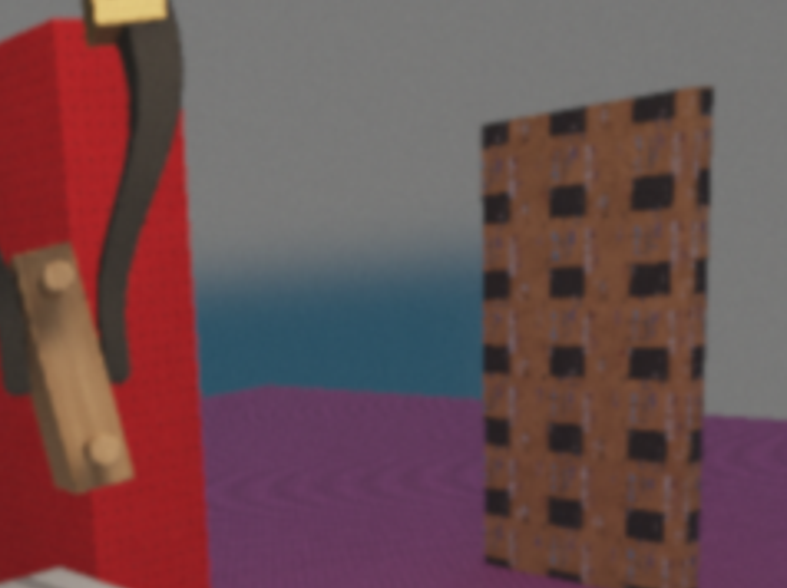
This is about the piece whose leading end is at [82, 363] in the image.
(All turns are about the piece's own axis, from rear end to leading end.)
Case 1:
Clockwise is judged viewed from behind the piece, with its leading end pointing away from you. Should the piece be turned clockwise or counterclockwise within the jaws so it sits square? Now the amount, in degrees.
9 degrees counterclockwise
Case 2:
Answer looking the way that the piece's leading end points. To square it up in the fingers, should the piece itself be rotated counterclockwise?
yes
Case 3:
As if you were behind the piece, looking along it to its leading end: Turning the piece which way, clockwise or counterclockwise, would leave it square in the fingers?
counterclockwise
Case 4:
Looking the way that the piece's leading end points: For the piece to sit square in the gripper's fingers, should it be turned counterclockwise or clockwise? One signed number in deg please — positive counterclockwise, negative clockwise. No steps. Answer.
9
